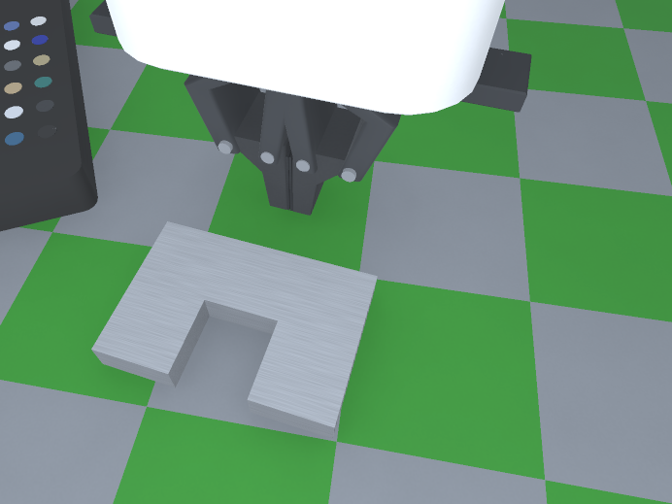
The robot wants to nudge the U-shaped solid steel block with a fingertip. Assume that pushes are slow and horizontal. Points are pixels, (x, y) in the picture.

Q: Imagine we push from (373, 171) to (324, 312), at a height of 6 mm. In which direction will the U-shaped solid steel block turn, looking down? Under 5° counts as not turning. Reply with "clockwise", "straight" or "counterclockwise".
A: clockwise
